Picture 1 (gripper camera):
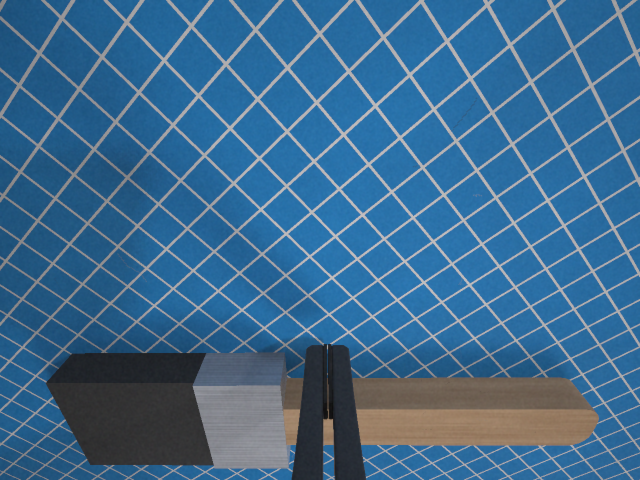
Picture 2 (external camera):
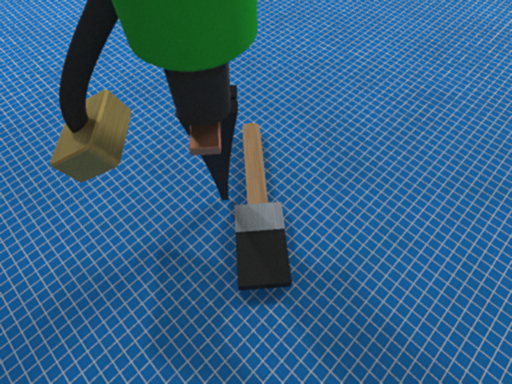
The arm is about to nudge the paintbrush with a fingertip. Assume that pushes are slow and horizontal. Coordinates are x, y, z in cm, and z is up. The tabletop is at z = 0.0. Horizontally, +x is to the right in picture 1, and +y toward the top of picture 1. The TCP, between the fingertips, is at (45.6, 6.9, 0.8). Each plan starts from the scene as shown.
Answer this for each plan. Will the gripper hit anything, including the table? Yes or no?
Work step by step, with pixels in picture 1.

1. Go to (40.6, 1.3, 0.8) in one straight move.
Path of the gripper's tip: (327, 351) to (193, 462)
Height above the table: 0.8 cm to 0.8 cm
After 1.2 cm, a finger hits the paintbrush at (280, 393).
Answer: Yes

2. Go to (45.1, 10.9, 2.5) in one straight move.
Path of the gripper's tip: (327, 351) to (305, 267)
Height above the table: 0.8 cm to 2.5 cm
Nothing is in the way.
Answer: No

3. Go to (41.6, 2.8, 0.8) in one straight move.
Path of the gripper's tip: (327, 351) to (213, 438)
Height above the table: 0.8 cm to 0.8 cm
After 1.2 cm, a finger hits the paintbrush at (279, 392).
Answer: Yes

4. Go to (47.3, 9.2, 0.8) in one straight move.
Path of the gripper's tip: (327, 351) to (392, 289)
Height above the table: 0.8 cm to 0.8 cm
Nothing is in the way.
Answer: No
